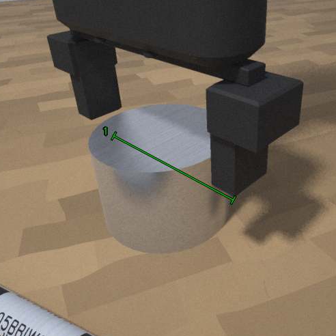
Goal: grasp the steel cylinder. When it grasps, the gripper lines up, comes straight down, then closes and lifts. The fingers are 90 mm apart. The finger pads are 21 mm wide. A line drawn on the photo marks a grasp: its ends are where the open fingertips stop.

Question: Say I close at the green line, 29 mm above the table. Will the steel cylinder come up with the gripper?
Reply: Yes
